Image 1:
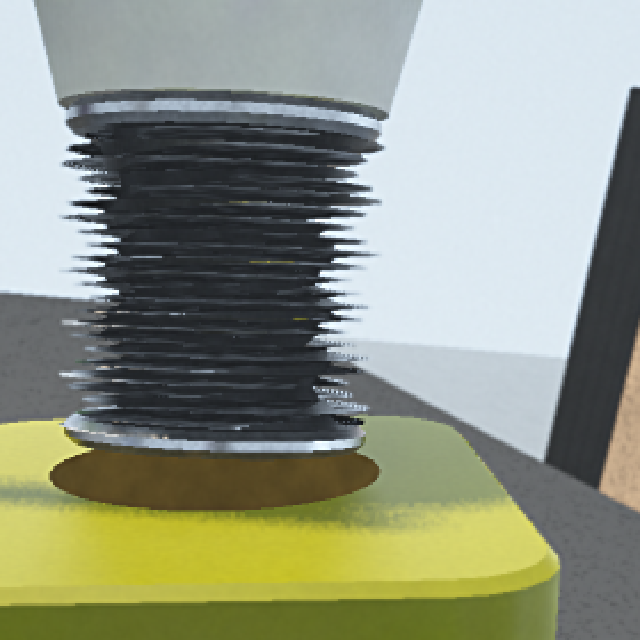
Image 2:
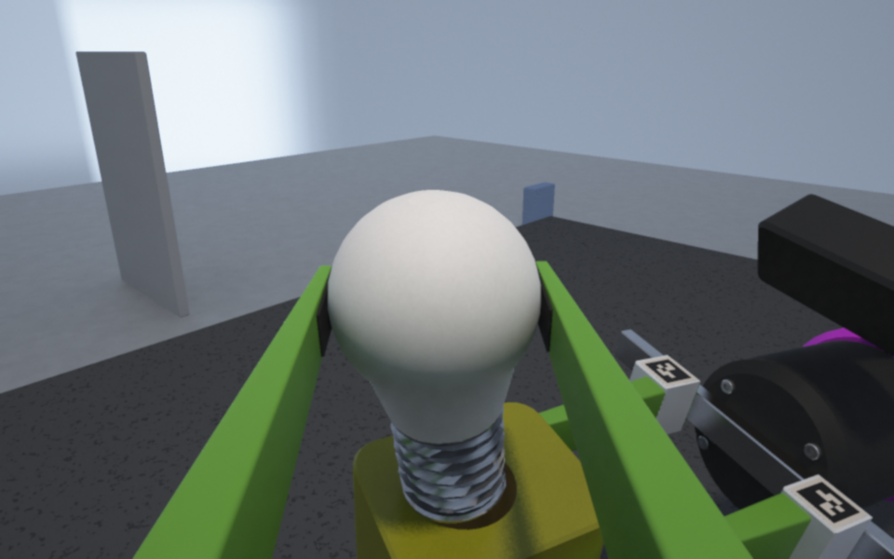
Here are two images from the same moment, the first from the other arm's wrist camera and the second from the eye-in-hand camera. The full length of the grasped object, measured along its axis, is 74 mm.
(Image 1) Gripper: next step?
Swing the grasped object's tail end 2.7 deg left and 6.5 deg toward the camera, pivoting on its leading end. Move the grasped object 2 mm toward the camera. Then push it straight in.
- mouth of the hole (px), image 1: [215, 469]
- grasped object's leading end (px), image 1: [214, 444]
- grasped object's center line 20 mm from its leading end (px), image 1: [221, 191]
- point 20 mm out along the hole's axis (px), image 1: [210, 214]
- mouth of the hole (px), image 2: [462, 483]
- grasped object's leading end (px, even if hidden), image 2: [453, 482]
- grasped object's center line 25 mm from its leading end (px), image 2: [445, 404]
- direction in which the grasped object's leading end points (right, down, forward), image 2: [0.08, 0.86, 0.50]
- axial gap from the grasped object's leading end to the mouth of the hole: 2 mm
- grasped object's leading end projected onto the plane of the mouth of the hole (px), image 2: [453, 486]
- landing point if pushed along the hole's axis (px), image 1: [214, 463]
